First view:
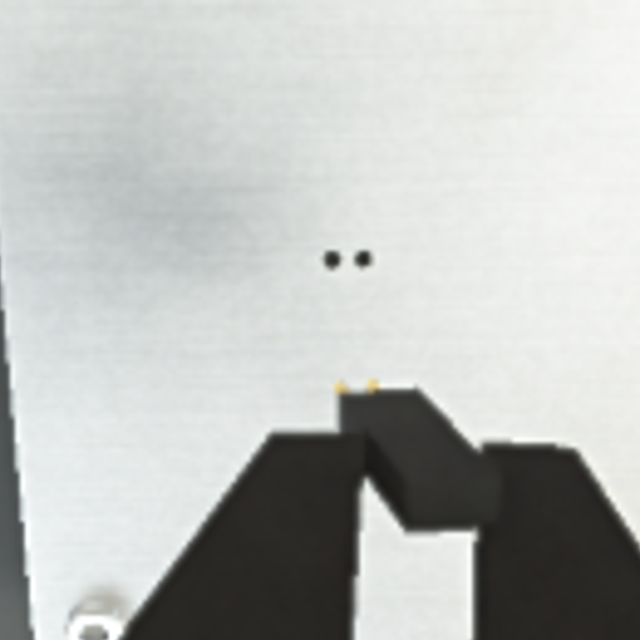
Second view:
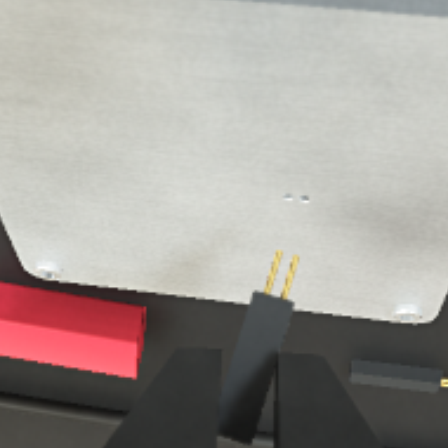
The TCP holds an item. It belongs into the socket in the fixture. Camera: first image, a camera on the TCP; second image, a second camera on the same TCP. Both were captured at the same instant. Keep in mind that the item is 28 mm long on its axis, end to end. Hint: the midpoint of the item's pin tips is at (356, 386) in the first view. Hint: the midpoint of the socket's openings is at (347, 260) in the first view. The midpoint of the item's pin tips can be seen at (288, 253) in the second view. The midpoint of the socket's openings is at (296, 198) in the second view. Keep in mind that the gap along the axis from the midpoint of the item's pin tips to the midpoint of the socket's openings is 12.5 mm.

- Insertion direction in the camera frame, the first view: [-0.03, -0.48, 0.88]
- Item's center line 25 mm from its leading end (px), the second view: (237, 418)
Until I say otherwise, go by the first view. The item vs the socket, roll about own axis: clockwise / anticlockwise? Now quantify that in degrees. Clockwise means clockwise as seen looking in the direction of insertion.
Can't tell exactly from this view: probably between 13° clockwise and 17° anticlockwise. I'd look again from closer, or from another side.
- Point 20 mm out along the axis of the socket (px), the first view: (361, 383)
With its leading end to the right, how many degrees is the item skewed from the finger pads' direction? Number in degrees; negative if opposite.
-14
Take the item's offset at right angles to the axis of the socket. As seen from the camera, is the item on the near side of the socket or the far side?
far
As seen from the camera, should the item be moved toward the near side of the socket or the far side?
near
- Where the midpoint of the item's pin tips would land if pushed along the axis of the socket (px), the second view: (297, 181)
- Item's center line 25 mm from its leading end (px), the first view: (442, 490)
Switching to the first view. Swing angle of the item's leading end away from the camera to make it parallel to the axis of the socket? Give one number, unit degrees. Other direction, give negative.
-13
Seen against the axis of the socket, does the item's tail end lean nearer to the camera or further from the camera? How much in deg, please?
Nearer, 13°
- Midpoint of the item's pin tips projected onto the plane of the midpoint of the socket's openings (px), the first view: (347, 310)
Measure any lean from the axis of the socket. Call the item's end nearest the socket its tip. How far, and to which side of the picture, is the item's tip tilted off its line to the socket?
11° to the left
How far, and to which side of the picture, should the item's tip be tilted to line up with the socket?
11° to the right
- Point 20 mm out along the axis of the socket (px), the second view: (280, 313)
